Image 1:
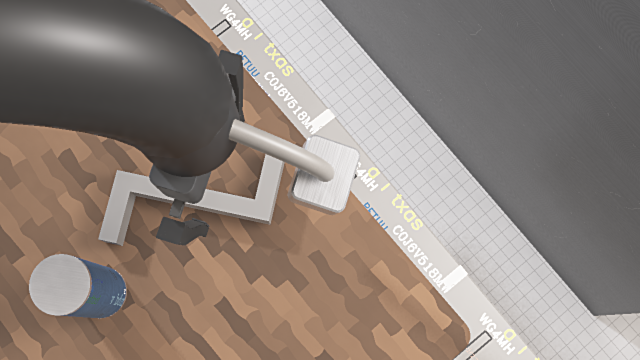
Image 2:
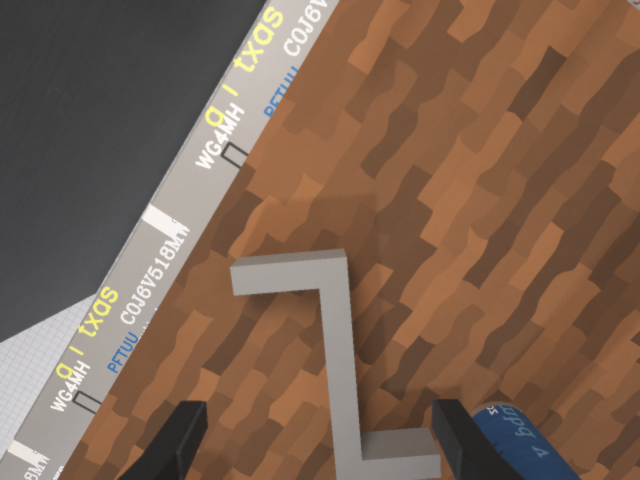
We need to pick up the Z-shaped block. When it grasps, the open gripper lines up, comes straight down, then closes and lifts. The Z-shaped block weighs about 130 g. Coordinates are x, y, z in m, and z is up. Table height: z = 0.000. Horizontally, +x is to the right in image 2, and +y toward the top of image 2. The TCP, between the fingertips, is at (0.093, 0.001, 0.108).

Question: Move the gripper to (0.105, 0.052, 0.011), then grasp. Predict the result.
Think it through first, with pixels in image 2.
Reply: Open fingertips: (266, 248) and (407, 247)
Their height above the table: 0.011 m
Way in: clear.
The fingers overlap it by 0.016 m from their tips.
They only catch its edge, so the first finger pushes it aside.
Answer: A finger catches its edge, and pushes it aside.

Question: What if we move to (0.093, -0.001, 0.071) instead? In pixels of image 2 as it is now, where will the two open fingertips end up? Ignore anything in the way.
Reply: (229, 370) and (408, 368)

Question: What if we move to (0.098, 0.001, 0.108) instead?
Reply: (218, 413) and (442, 412)
